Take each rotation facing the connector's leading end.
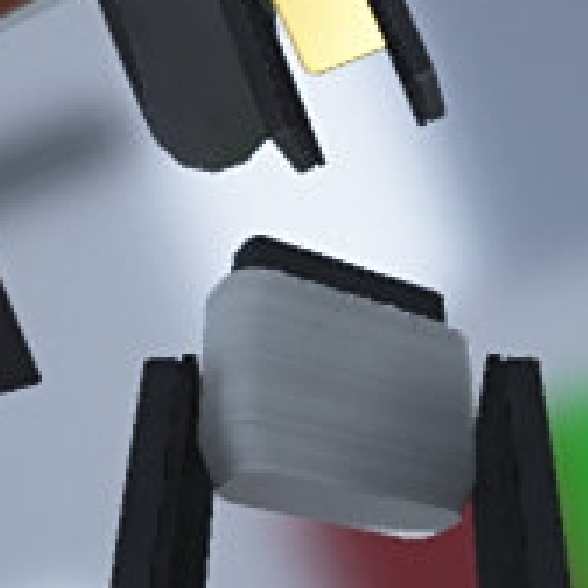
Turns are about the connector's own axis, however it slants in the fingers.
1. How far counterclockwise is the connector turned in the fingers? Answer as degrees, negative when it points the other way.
30
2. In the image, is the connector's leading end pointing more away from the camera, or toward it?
Away
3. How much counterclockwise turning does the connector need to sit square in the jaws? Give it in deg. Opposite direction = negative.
-30
